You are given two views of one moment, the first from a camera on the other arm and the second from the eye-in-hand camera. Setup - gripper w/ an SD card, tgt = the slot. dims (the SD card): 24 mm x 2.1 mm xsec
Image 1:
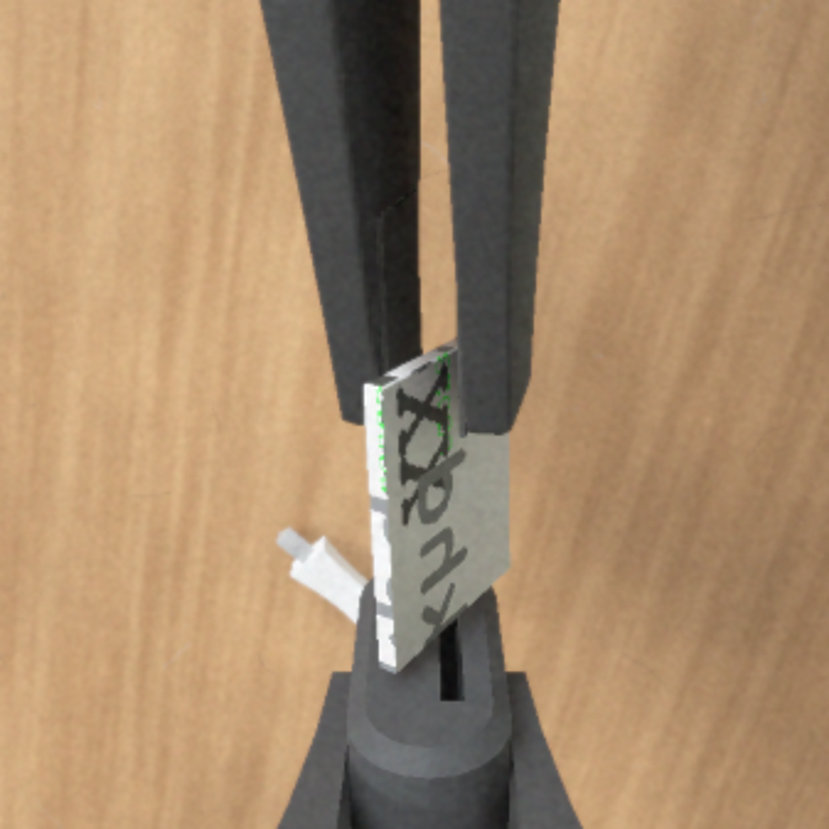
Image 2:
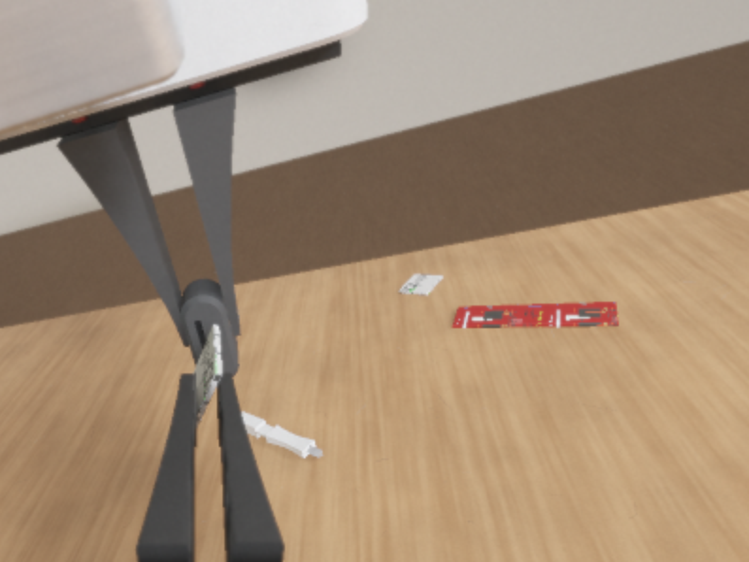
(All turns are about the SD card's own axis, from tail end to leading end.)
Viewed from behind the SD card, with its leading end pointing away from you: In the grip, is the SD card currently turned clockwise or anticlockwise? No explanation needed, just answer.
Clockwise

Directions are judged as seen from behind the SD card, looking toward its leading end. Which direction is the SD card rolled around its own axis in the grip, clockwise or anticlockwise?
Clockwise
